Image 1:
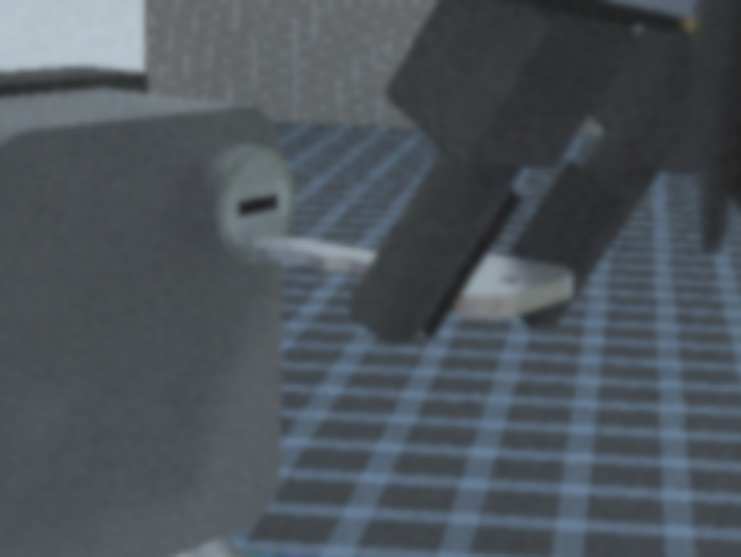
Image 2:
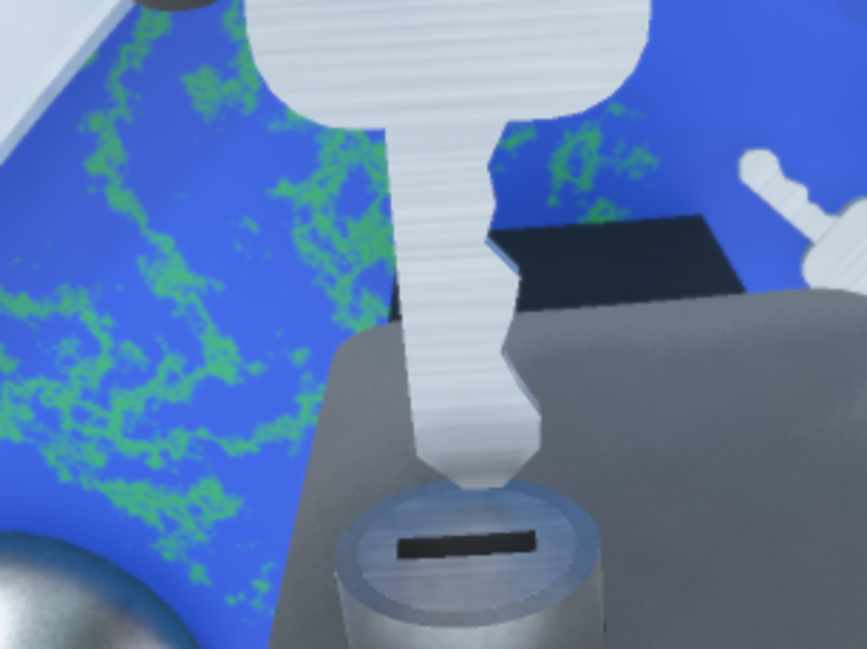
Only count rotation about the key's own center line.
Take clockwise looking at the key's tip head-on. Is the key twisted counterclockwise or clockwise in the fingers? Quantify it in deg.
clockwise, 7 degrees
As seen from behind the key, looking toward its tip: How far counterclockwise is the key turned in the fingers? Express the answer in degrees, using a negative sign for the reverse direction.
+7
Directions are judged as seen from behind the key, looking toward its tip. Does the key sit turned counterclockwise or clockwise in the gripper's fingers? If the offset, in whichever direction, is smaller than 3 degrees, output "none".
counterclockwise
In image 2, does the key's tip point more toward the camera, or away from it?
away
